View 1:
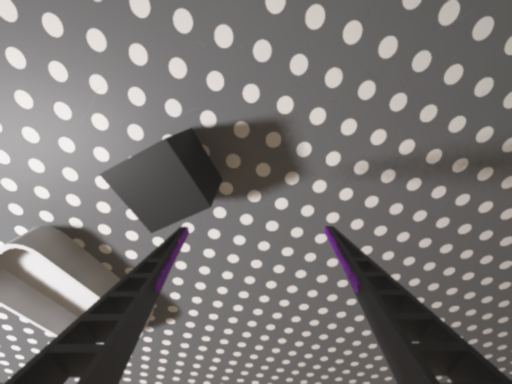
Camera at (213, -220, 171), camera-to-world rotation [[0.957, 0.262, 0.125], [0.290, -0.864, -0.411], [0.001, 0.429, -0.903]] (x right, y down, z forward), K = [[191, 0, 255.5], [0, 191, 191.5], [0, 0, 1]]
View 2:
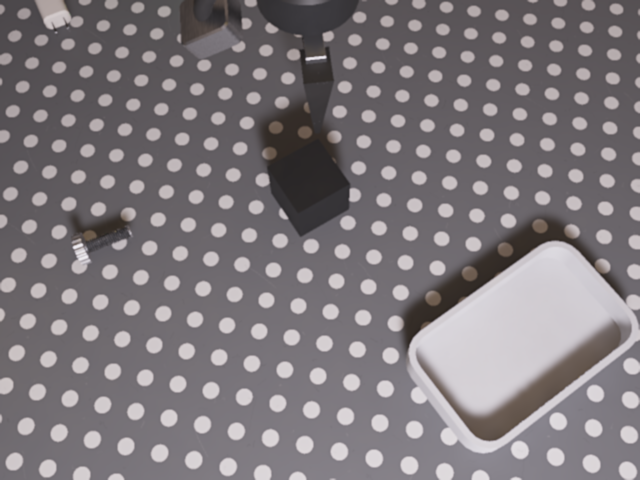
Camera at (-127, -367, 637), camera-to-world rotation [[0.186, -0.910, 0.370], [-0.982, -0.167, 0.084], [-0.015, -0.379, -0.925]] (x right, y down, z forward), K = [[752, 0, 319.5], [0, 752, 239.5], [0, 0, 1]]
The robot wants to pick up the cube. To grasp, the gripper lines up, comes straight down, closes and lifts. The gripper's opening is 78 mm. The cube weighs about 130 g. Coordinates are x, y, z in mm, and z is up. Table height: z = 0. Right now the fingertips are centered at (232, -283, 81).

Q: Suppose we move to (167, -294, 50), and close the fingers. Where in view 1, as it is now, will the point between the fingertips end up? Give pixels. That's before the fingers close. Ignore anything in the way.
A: (163, 192)

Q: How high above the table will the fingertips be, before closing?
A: 50 mm

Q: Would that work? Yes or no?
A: Yes

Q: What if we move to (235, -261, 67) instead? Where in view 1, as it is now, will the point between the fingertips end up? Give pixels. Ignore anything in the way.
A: (271, 186)

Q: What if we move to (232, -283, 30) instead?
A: (256, 191)
